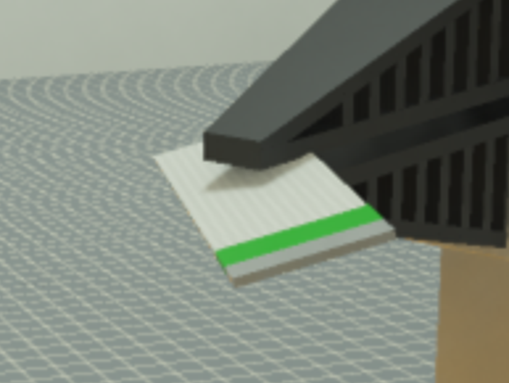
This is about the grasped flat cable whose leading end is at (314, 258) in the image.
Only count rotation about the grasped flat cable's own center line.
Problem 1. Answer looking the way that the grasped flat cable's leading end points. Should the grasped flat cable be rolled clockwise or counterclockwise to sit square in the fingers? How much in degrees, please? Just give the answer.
14.5° counterclockwise
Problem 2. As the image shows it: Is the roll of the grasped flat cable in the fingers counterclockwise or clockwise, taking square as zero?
Counterclockwise
